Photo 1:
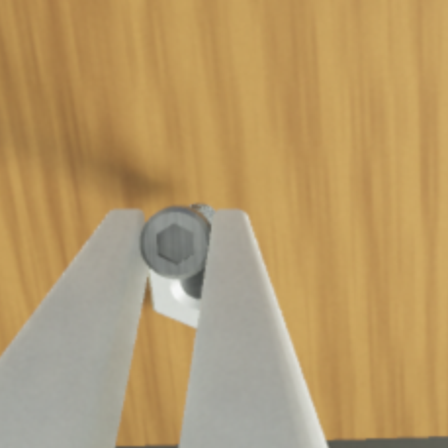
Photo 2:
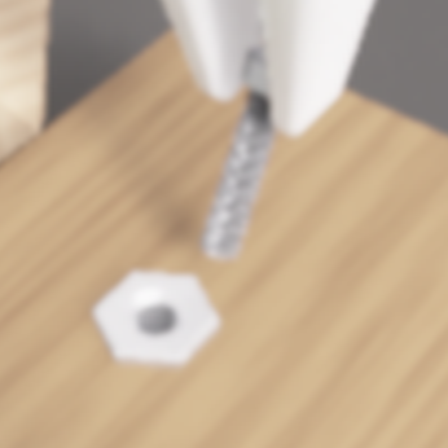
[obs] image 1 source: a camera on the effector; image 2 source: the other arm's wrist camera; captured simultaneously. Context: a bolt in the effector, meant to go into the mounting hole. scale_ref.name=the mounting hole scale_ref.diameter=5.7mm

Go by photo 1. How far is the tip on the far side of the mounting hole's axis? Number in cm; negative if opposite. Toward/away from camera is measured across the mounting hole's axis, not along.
-1.11
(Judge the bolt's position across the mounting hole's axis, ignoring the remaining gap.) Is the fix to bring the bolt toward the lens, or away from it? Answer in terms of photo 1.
Away from the lens, 11.1 mm.
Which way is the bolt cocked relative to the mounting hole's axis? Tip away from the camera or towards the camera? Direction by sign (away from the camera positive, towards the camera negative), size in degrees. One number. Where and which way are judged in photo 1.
24.5
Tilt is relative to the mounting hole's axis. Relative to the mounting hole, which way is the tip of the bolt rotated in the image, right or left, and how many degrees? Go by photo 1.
Right, 4.3 degrees
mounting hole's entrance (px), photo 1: (199, 285)
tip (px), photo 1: (199, 222)
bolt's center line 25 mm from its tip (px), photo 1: (177, 242)
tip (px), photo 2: (218, 249)
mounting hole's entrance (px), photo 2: (155, 313)
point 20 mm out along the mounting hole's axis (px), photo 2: (150, 195)
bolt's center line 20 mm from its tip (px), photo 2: (263, 107)
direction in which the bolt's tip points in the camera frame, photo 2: [-0.29, 0.89, 0.34]
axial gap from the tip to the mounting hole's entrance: 0.27 cm
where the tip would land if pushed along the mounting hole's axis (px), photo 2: (218, 264)
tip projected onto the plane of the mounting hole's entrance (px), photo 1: (201, 211)
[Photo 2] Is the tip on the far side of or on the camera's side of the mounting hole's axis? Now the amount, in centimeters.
far side, 0.79 cm
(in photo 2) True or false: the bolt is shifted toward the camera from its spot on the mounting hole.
False
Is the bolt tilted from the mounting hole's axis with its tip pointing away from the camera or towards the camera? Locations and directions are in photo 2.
towards
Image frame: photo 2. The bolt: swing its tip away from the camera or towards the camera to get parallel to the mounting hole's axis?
away
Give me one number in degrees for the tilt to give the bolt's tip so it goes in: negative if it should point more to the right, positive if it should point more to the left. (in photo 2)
-16.5°
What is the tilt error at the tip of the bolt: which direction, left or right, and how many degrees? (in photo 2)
Left, 16.5°
